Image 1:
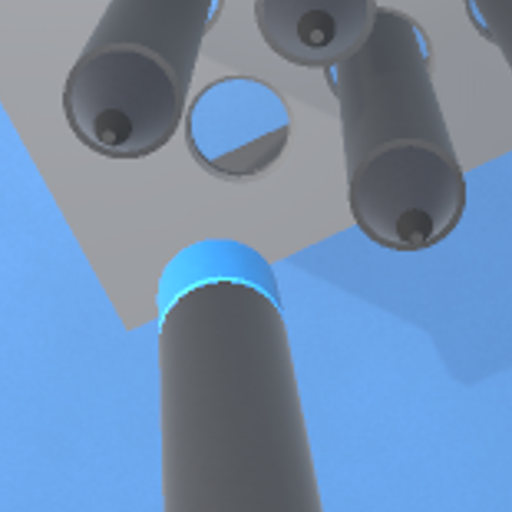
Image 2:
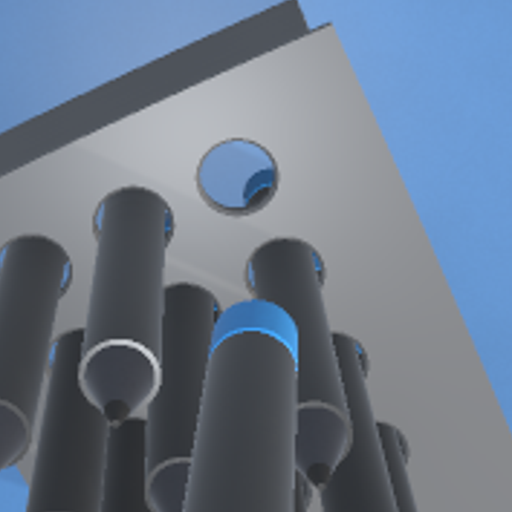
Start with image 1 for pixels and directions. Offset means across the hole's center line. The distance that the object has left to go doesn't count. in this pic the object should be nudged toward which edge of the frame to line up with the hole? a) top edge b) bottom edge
b
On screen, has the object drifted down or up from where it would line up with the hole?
Up
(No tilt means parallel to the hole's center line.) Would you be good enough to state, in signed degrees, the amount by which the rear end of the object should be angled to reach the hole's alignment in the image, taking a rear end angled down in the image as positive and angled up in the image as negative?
-2°
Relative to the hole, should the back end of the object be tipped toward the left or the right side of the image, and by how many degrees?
Toward the left side, 4 degrees
